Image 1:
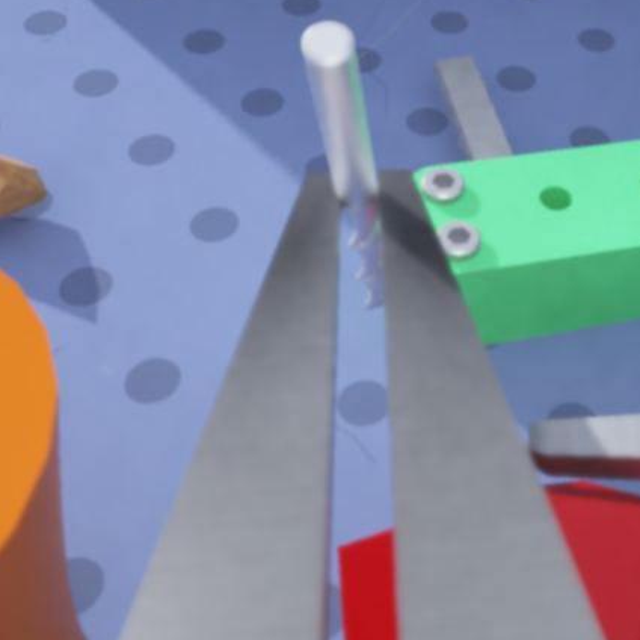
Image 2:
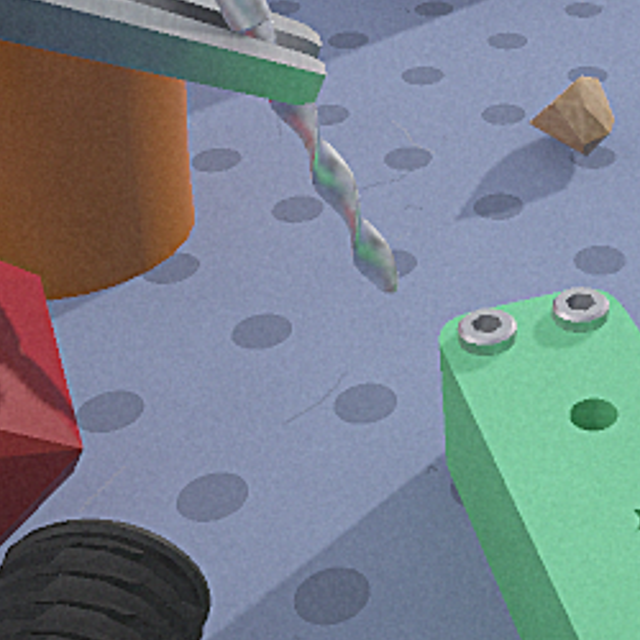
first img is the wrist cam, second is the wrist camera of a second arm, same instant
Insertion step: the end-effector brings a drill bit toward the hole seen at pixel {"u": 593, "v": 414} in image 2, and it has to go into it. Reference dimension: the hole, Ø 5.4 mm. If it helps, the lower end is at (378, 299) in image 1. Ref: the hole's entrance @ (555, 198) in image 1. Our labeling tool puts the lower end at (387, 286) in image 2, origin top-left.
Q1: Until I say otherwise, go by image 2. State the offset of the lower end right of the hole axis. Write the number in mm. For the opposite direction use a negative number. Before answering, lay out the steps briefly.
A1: Lower end at (387, 286), hole at (593, 414)
Gap along the axis ≈ 0.7 mm
Pushed straight in, it lands at (388, 290)
Its miss has a component of 200.0 px left
Scale that way ≈ 8.65 px/mm
Offset = 200.0 / 8.65 = 23.1 mm
Final answer: -23.1
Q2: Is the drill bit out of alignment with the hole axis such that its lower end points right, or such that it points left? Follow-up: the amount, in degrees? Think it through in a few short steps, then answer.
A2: Lower end at (387, 286)
30 mm back along its center line: (282, 82)
If it were straight, that would be at (369, 68)
The difference has a component of 88.9 px left
At about 9.23 px/mm, that's 88.9 / 9.23 = 9.6 mm
Its upper end leans asin(9.6 / 30) = 19° that way, so its lower end points right
Final answer: right, 19°
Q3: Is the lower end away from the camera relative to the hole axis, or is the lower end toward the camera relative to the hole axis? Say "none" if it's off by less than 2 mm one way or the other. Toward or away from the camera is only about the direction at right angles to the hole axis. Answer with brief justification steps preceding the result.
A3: Image 2: lower end at (387, 286), hole at (593, 414)
Image 1: lower end at (378, 299), hole at (555, 198)
Let g be the gap along the axis, d the offset away from image 2's camera, and s the offset to the right in image 2
s ≈ -23.1 mm
In image 2 it looks 15.7 mm out along the axis: 0.75 g + 0.66 d + 0.07 s = 15.7
In image 1 it looks -23.2 mm across the axis (right is positive): -1.0 d - 0.1 s = -23.2
Solving: g = 0.6 mm, d = 25.5 mm
Final answer: away
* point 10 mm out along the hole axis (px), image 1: (562, 154)
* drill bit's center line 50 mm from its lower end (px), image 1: (346, 136)
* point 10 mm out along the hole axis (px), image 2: (594, 342)
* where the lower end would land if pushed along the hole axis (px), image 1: (378, 302)
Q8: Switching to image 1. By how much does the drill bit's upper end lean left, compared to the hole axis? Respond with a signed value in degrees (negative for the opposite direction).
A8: +1
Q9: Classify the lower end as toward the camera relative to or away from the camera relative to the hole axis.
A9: toward
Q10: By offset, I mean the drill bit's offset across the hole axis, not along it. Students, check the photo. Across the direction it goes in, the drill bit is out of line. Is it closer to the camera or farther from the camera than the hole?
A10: Closer
